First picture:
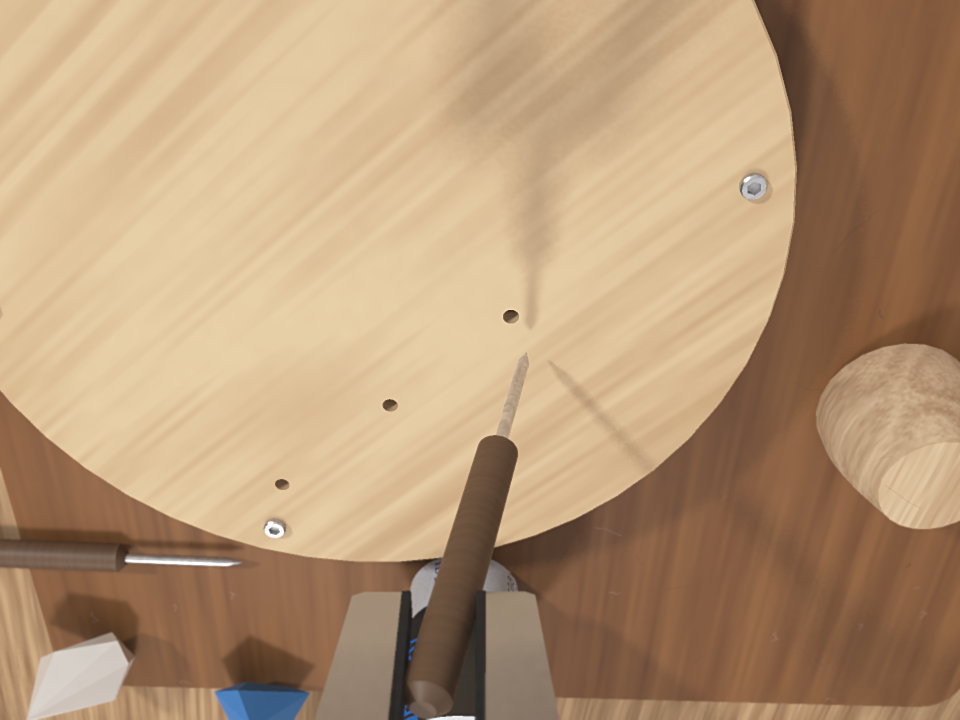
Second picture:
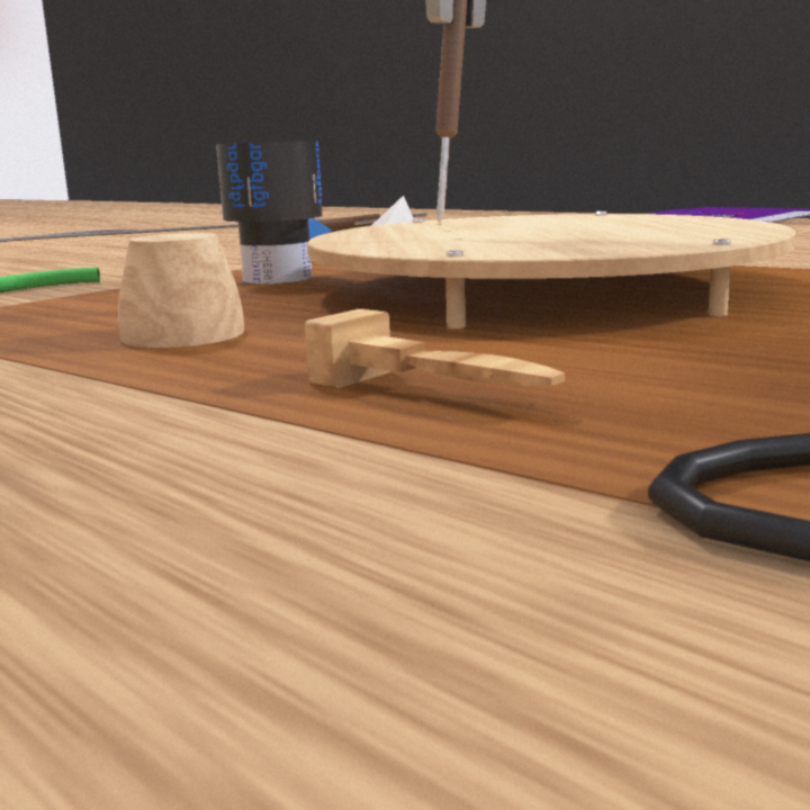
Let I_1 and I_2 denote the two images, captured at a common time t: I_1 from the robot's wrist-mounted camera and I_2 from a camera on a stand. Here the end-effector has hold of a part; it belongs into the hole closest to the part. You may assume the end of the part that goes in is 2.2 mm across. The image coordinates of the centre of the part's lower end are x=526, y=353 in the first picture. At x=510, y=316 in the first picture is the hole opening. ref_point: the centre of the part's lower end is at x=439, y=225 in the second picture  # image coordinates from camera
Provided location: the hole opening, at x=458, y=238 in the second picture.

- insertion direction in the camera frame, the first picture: [0.00, -0.56, 0.83]
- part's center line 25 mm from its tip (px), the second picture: x=445, y=144
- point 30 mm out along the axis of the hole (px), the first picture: x=514, y=414
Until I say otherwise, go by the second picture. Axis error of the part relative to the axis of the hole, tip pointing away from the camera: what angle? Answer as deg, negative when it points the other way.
-9
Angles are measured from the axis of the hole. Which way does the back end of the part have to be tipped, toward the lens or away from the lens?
Toward the lens
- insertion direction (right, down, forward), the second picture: [0.04, 0.96, 0.27]
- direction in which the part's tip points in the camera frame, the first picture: [0.19, -0.56, 0.80]
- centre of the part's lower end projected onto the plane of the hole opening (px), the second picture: x=439, y=239
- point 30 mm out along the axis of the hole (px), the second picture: x=456, y=140
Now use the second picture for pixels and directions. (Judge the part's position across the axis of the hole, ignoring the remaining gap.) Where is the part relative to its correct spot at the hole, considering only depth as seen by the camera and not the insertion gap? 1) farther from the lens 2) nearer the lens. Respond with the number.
1
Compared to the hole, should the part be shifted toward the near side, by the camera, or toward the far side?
Toward the near side, 0.7 mm.
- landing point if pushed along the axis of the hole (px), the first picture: x=525, y=340
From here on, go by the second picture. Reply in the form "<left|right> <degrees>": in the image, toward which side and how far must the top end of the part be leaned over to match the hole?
left 6
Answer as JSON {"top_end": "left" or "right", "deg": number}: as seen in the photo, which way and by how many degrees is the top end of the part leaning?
{"top_end": "right", "deg": 6}
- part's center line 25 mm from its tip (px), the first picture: x=501, y=436
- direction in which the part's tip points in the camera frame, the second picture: [-0.07, 0.99, 0.11]
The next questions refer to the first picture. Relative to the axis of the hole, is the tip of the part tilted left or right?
right
